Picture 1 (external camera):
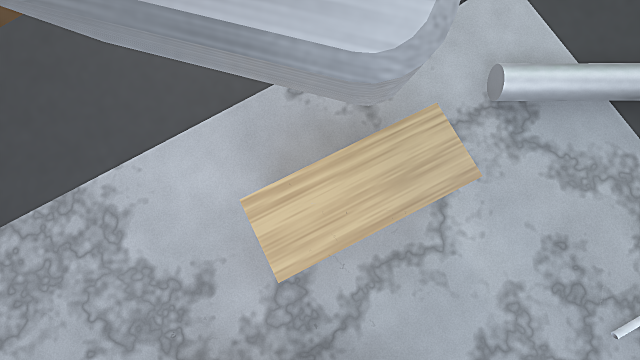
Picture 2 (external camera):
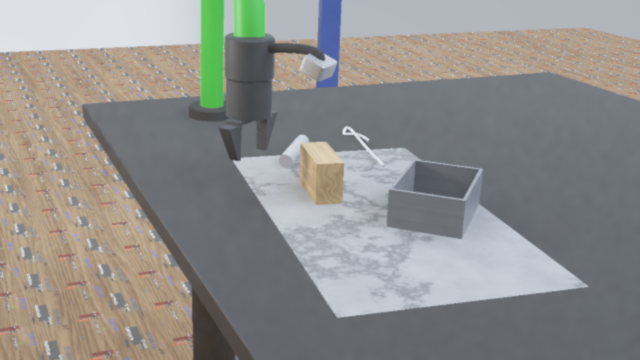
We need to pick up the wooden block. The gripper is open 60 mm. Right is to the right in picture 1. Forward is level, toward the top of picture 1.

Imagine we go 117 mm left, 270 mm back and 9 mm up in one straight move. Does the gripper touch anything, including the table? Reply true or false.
true
